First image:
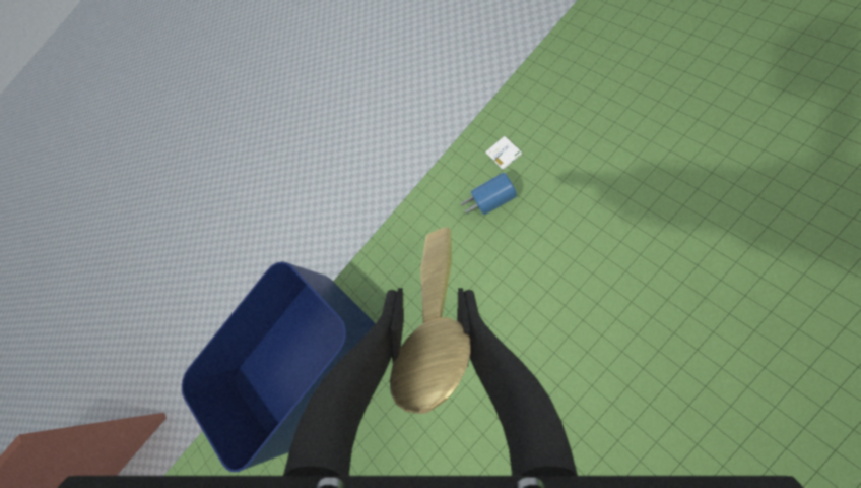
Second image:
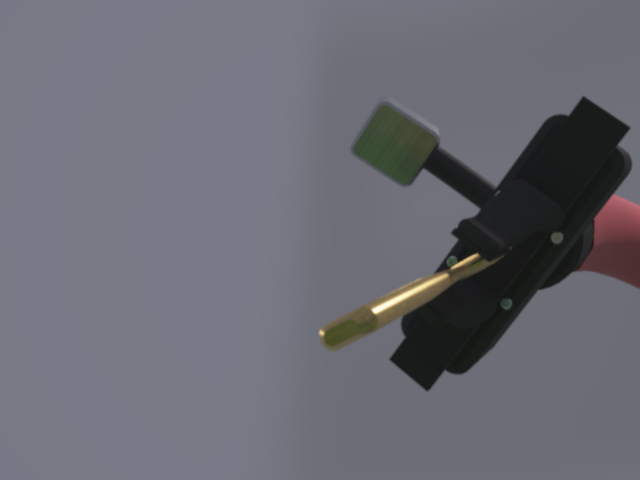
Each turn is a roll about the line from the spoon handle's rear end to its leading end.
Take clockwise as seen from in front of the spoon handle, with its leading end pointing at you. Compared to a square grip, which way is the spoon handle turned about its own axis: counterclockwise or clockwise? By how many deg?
Clockwise, 25 degrees
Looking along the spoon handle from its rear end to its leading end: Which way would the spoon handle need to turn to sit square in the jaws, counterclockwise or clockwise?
Clockwise
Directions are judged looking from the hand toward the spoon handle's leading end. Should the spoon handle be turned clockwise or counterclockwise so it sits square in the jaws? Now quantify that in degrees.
Clockwise, 25 degrees
